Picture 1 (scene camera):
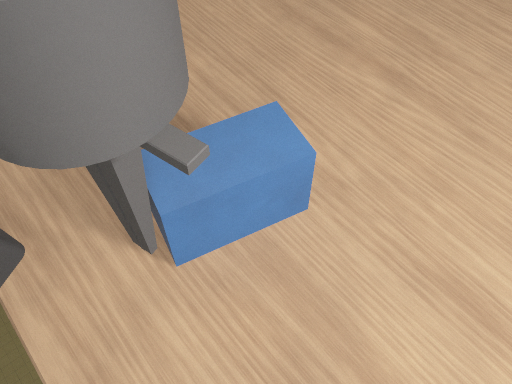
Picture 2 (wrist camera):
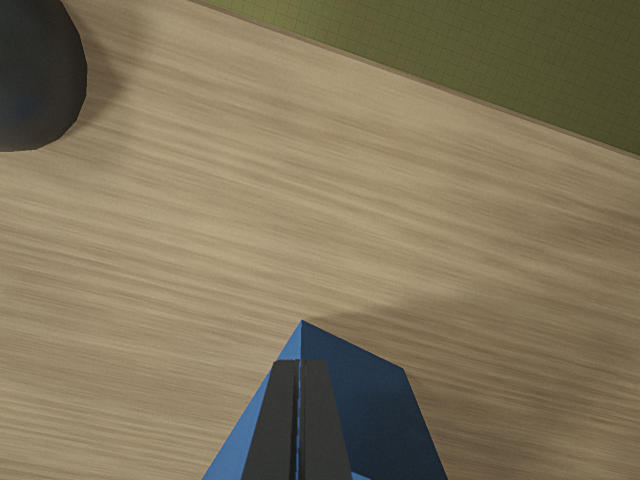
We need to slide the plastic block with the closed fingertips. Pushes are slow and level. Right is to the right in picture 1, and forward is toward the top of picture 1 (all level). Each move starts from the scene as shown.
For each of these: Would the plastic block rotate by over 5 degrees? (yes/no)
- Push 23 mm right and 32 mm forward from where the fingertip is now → no
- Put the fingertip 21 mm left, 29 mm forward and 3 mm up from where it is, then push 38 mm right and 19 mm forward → no
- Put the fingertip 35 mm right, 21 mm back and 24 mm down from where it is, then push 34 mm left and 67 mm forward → yes
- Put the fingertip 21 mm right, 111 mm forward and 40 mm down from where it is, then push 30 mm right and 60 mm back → no
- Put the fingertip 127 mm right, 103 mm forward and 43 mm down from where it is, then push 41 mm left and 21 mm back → no
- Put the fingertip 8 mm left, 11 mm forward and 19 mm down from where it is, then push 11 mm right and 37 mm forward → yes
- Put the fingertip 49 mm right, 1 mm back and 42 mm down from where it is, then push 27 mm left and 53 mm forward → yes
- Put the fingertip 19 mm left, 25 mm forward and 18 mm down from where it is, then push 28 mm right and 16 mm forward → no
